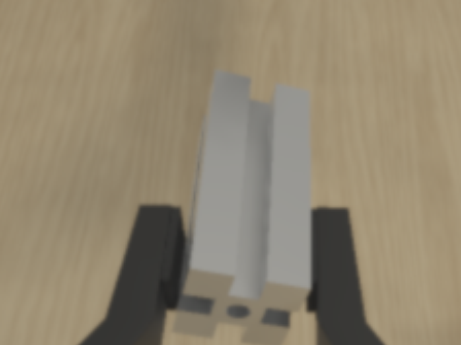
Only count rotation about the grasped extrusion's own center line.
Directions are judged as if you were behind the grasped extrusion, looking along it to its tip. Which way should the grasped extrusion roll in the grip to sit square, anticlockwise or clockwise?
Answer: Anticlockwise
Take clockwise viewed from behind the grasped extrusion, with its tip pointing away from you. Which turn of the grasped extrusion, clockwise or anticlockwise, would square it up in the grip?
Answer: Anticlockwise
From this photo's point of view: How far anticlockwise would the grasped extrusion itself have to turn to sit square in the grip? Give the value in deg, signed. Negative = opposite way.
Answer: 15
